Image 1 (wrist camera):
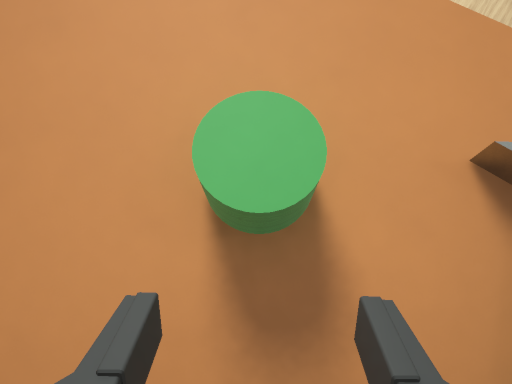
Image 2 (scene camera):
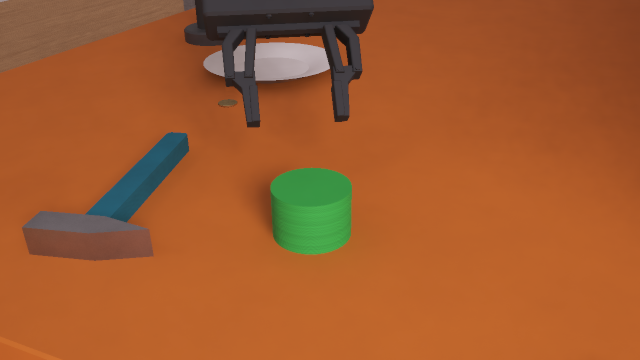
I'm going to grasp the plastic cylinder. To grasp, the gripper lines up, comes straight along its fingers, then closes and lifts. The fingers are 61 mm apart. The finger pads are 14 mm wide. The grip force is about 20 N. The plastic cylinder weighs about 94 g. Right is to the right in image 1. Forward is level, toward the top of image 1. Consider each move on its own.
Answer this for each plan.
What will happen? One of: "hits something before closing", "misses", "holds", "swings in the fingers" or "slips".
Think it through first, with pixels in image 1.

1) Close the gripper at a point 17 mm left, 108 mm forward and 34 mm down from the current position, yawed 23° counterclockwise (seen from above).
Open fingertips: (164, 109) and (279, 70)
Their height above the table: 27 mm
Way in: clear.
The fingers overlap it by 22 mm from their tips.
They meet a corner or a slope.
That's too steep for friction to hold.
Answer: slips

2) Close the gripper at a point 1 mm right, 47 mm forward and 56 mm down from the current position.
Open fingertips: (198, 216) and (320, 218)
Their height above the table: 5 mm
Way in: a finger hits the table at (321, 233).
Answer: hits something before closing
